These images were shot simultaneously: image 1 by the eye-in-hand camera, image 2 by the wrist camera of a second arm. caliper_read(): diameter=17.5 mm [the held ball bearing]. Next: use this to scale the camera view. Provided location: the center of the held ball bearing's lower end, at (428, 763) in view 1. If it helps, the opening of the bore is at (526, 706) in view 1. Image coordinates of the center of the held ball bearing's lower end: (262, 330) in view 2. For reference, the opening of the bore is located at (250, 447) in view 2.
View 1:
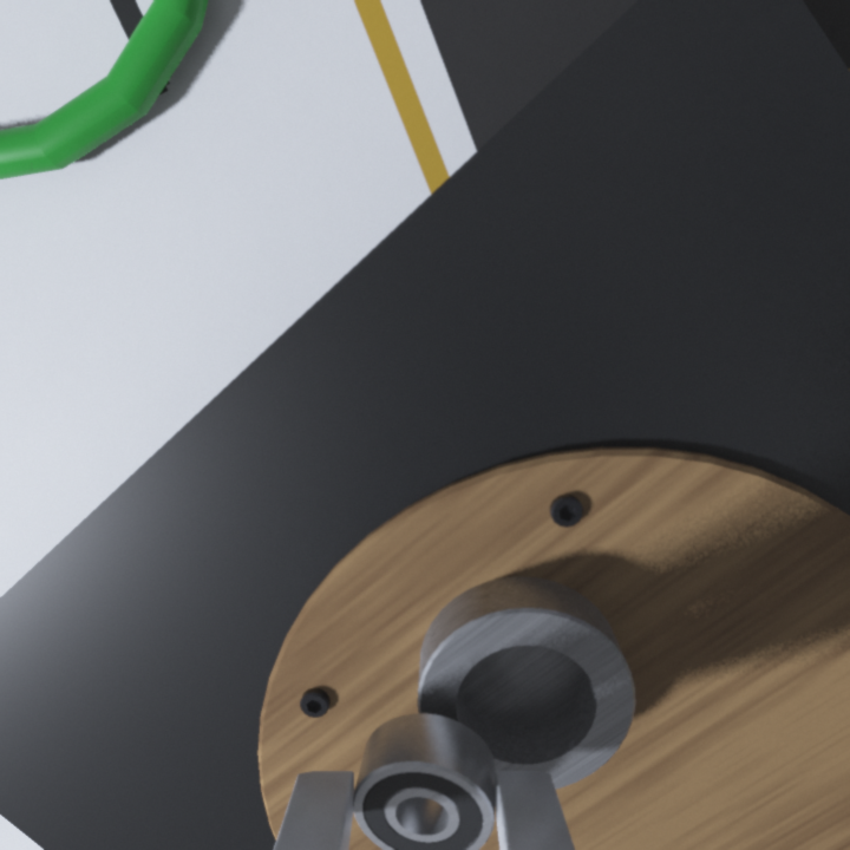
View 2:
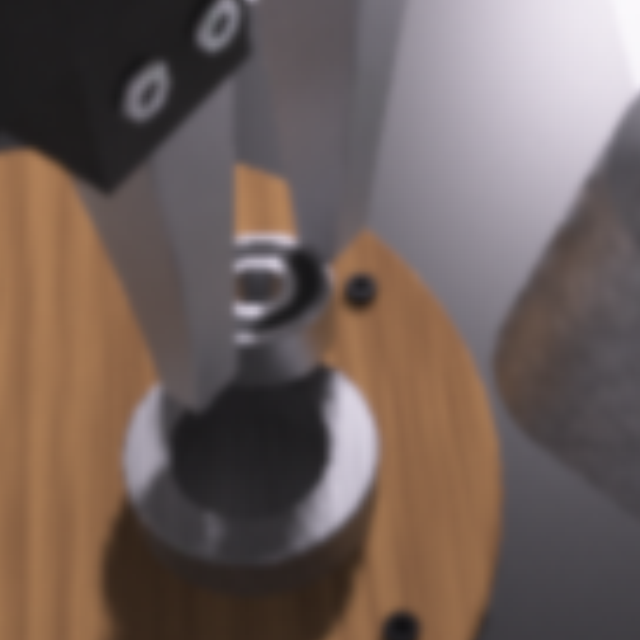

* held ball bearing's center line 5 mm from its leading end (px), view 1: (424, 798)
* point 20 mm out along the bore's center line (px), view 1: (551, 847)
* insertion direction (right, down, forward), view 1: [0.03, -0.25, 0.97]
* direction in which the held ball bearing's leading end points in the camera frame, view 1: [0.12, -0.36, 0.93]
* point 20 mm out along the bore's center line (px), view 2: (234, 344)
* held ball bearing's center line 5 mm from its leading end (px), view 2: (257, 300)
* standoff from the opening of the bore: 1.4 mm
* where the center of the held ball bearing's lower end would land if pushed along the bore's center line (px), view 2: (263, 337)
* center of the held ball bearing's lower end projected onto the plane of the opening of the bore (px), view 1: (429, 755)

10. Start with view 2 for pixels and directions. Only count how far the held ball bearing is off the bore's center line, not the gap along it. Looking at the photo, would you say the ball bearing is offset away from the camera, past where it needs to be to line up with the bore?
Yes

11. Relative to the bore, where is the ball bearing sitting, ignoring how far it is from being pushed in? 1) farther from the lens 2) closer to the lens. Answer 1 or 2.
1

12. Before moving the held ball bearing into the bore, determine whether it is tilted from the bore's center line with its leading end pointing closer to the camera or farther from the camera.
closer

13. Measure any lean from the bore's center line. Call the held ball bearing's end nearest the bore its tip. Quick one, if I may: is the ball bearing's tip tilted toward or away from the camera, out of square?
Toward

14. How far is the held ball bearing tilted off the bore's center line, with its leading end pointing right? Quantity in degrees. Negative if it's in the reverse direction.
1

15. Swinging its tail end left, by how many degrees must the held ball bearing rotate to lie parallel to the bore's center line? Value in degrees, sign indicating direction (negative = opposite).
-1

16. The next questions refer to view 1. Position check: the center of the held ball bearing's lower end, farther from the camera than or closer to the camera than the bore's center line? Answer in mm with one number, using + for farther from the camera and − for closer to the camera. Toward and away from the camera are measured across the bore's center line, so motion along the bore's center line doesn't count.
7.2
